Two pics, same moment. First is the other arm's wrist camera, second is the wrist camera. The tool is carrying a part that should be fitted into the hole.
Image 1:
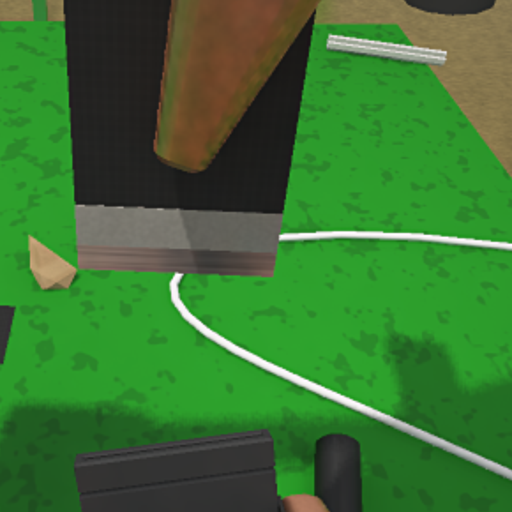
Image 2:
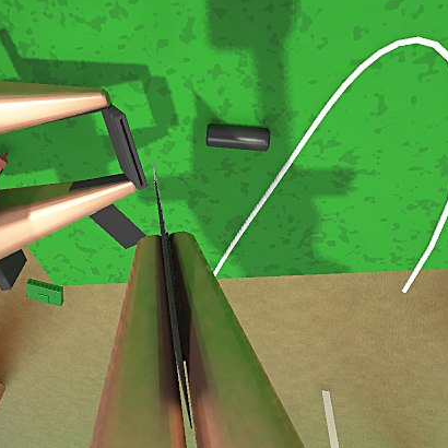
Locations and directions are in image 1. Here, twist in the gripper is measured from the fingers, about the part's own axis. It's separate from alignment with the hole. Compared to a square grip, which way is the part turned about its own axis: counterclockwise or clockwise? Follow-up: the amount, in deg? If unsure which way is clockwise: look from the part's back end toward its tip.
counterclockwise, 2.4°
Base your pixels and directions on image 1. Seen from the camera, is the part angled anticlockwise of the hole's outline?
No
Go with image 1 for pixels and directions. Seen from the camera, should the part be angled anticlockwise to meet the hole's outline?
Yes
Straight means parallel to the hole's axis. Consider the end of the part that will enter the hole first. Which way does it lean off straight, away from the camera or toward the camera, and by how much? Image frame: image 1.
Away from the camera, 21.0°
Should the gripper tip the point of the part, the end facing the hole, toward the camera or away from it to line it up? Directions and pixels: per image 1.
Toward the camera
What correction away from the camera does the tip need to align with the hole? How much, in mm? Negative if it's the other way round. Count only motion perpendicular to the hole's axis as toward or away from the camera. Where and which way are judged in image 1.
2
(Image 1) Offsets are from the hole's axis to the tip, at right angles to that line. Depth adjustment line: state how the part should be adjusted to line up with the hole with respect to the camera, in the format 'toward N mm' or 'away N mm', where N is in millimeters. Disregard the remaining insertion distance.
away 2 mm
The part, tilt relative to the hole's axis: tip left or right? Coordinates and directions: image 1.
left
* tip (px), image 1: (176, 272)
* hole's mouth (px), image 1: (172, 445)
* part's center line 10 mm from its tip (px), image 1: (179, 209)
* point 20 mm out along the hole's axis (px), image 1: (157, 327)
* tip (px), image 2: (159, 196)
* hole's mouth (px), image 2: (132, 153)
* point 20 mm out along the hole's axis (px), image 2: (152, 173)
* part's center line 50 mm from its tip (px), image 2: (179, 355)
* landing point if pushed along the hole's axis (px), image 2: (129, 164)
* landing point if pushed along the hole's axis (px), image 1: (196, 448)
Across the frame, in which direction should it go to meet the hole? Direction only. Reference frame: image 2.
right
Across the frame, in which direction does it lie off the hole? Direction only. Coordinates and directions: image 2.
left
